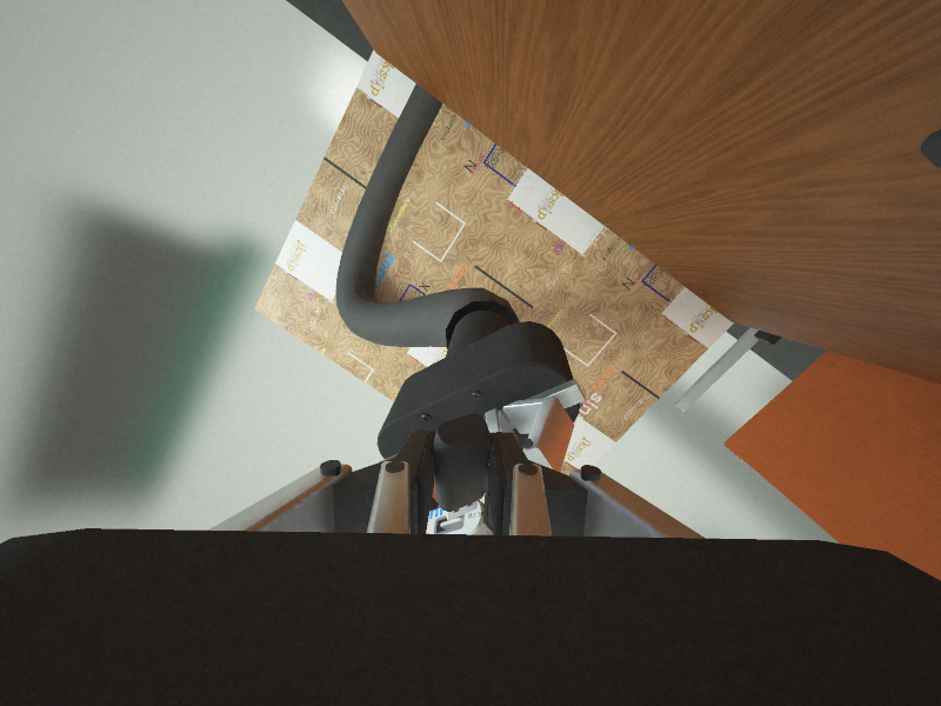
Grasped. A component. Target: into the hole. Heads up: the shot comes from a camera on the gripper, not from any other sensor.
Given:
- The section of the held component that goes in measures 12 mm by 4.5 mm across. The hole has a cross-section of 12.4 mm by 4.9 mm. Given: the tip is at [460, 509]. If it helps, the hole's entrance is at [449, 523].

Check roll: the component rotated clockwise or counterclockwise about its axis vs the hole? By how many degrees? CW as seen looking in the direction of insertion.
Counterclockwise, 25°
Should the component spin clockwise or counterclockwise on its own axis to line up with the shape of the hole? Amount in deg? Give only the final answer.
Clockwise, 25°
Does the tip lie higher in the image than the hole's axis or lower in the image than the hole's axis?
Higher
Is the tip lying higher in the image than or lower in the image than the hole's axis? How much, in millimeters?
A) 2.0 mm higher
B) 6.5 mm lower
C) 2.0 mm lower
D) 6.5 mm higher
D
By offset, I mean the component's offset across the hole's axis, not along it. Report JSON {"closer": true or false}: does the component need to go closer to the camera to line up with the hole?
{"closer": false}
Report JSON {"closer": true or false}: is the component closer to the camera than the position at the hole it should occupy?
{"closer": true}
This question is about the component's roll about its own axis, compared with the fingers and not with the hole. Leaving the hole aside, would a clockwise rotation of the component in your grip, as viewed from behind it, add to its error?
No
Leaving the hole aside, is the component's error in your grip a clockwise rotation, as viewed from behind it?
No
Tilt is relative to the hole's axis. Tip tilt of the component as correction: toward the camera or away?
As correction, the tip should be tilted 29° toward the camera.
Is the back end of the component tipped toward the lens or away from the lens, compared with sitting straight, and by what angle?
Toward the lens, 29°
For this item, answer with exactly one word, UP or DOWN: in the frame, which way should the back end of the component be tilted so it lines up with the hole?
DOWN
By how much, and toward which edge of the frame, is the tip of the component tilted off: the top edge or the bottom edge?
20° toward the bottom edge
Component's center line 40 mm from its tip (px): [462, 447]
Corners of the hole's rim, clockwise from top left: [437, 521], [462, 513], [461, 525], [436, 533]
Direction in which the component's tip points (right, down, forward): [-0.03, 0.78, 0.63]
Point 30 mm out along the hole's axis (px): [400, 488]
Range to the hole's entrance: 15.0 cm
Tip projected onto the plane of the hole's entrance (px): [469, 516]
